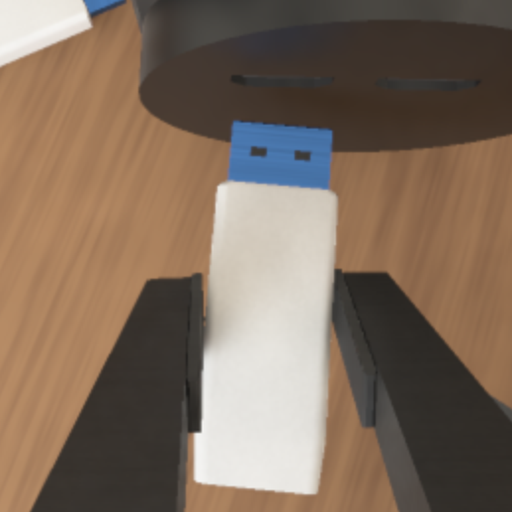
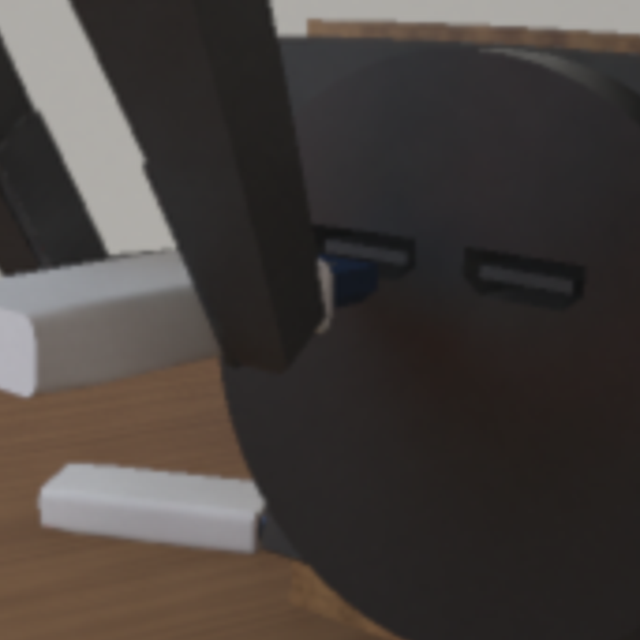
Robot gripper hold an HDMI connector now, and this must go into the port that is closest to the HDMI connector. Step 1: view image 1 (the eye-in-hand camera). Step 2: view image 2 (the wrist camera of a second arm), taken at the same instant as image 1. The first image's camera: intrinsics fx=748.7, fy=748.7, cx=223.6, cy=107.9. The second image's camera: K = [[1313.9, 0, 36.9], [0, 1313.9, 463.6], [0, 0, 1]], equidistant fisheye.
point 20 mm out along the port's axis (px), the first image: (281, 221)

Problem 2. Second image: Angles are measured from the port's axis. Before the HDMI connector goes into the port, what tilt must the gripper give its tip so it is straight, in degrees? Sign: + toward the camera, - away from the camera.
-4°

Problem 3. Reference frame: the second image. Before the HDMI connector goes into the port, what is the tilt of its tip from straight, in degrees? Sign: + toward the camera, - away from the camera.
+4°

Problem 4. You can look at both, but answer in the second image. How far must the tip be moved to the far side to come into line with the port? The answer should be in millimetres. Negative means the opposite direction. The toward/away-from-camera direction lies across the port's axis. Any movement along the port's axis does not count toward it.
0
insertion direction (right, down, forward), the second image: [0.75, -0.23, 0.62]
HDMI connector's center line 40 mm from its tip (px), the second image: (41, 330)
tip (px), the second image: (328, 275)
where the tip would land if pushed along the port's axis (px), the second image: (361, 268)
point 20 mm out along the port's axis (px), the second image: (250, 275)
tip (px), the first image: (281, 128)
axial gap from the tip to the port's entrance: 6 mm
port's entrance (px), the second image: (361, 252)
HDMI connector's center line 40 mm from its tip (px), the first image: (259, 426)
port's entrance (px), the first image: (281, 81)
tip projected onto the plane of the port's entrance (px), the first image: (281, 85)

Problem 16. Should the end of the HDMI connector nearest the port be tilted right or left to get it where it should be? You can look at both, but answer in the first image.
left

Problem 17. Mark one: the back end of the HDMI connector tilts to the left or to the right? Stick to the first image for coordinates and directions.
left

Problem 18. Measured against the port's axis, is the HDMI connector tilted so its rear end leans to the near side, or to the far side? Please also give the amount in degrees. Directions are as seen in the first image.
0°
